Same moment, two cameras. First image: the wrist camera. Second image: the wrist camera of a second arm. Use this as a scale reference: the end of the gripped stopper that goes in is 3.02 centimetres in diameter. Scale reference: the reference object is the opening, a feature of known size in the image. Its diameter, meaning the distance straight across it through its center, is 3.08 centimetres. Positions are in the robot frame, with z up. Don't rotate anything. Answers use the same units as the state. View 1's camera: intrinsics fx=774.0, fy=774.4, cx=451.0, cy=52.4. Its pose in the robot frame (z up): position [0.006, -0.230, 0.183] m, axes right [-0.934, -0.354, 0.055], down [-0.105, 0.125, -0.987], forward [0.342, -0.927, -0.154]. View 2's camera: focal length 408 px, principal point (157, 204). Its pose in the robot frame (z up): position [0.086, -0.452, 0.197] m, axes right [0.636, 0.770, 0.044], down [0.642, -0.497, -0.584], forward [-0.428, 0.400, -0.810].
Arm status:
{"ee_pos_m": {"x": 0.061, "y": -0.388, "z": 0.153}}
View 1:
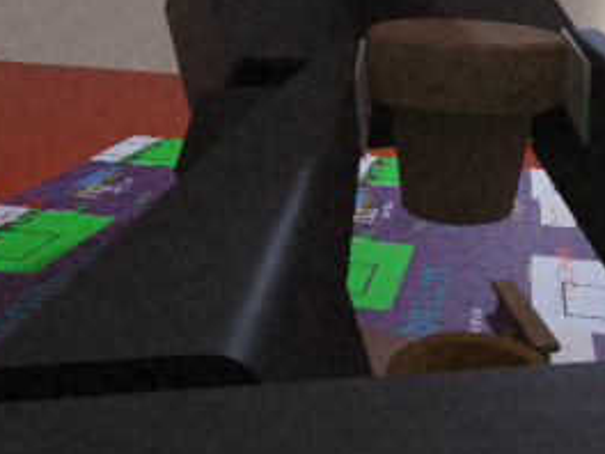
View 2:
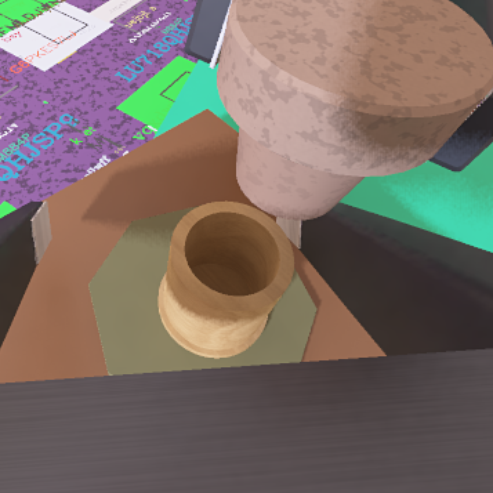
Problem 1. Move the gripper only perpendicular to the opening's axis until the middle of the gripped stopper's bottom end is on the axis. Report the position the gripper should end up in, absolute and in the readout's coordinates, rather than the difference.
{"x": 0.056, "y": -0.390, "z": 0.153}
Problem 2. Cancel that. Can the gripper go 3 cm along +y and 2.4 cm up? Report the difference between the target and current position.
{"x": 0.000, "y": 0.030, "z": 0.024}
